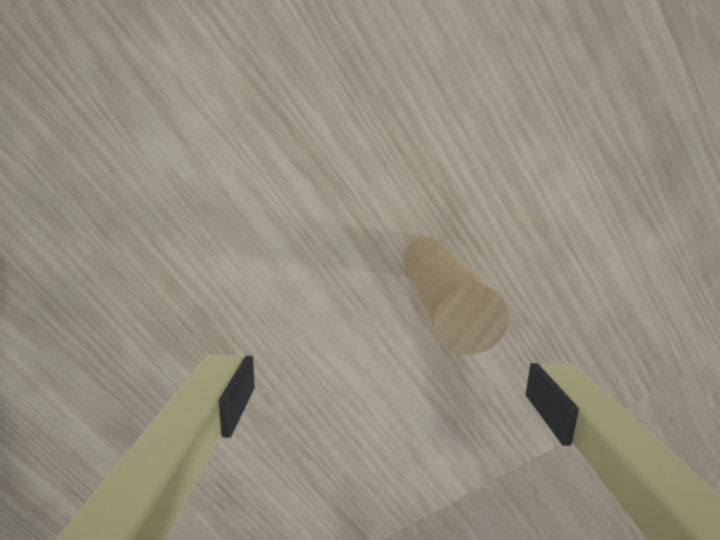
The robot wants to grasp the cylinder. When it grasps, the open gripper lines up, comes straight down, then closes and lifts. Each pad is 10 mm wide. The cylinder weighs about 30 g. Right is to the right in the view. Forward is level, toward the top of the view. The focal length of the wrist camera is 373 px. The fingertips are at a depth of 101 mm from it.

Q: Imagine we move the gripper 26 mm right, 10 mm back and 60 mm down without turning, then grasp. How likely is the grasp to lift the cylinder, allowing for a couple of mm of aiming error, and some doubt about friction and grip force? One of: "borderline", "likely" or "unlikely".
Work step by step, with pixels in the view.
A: Open fingertips: (354, 319) and (524, 324)
Their height above the table: 63 mm
Way in: clear.
The fingers overlap it by 31 mm from their tips.
They only catch its edge, so the first finger pushes it aside.
Answer: unlikely

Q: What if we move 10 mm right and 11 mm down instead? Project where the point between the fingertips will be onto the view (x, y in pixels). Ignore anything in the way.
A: (422, 355)

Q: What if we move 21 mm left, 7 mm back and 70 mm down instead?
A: (332, 307)

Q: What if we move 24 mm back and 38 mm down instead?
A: (381, 378)

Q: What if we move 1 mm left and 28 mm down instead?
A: (382, 333)
